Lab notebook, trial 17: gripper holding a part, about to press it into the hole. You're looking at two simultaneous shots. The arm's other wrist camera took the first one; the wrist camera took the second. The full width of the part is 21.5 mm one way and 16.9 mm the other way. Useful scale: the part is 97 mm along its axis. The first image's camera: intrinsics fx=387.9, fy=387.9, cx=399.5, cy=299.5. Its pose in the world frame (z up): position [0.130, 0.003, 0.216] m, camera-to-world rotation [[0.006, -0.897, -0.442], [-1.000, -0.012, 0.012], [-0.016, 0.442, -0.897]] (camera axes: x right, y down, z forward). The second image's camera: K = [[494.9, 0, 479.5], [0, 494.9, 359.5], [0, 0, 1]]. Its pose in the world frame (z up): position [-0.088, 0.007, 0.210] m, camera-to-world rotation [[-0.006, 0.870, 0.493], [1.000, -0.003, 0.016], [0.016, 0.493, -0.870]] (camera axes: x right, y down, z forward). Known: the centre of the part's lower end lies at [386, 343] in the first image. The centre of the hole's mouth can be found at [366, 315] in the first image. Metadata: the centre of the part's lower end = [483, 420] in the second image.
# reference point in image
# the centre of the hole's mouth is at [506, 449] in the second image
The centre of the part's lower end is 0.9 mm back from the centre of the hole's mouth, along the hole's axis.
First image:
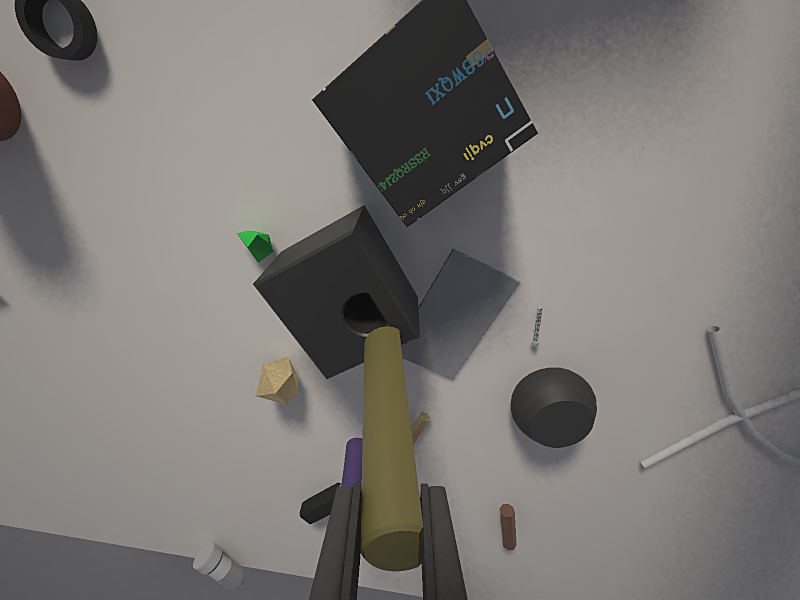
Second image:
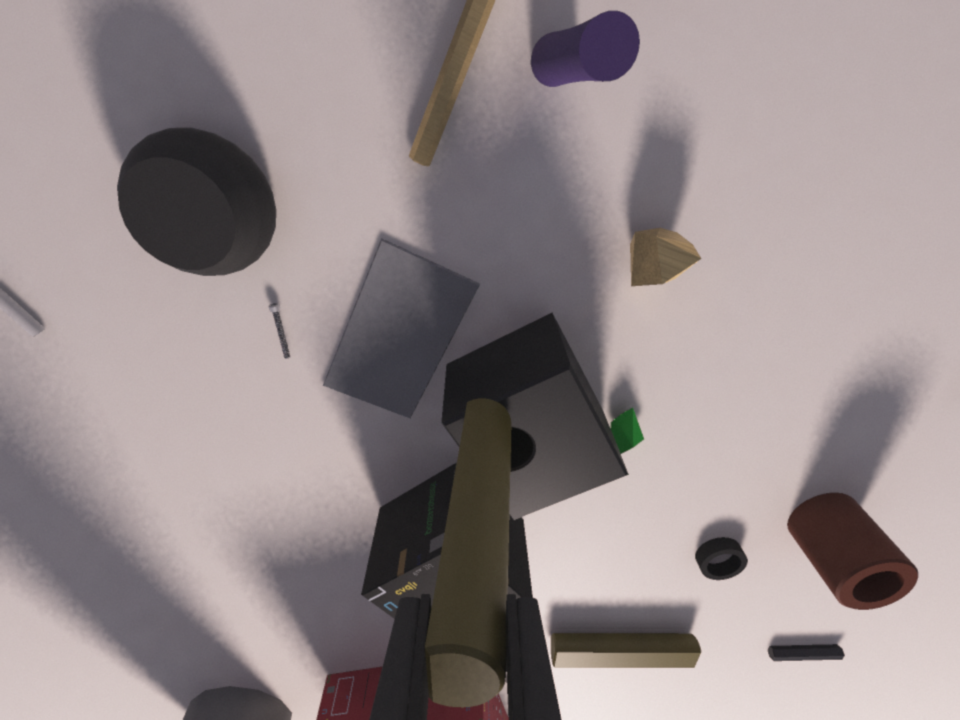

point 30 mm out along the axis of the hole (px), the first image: [359, 350]
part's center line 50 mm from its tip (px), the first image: [391, 420]
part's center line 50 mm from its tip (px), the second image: [472, 516]
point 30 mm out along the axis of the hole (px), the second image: [512, 505]
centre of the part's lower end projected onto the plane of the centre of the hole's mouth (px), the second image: [483, 419]
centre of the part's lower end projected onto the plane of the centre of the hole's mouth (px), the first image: [386, 342]

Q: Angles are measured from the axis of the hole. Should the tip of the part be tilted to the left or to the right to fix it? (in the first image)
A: The tip should be tilted to the right.

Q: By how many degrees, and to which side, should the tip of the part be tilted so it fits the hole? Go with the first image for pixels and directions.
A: 5° to the right

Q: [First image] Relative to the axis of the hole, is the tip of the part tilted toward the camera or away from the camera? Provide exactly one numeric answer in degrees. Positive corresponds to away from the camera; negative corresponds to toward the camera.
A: -2

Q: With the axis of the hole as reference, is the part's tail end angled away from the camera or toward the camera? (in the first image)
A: away

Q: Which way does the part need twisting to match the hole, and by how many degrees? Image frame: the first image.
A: Counterclockwise, 29°

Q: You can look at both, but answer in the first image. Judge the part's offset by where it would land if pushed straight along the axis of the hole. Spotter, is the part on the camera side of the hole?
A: No

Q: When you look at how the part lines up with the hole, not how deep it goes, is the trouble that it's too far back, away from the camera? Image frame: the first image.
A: Yes

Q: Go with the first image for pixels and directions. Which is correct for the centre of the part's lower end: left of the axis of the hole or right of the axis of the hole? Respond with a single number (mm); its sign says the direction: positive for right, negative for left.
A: 11.6

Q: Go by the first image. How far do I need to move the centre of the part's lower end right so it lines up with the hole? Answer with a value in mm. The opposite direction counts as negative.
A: -11.6
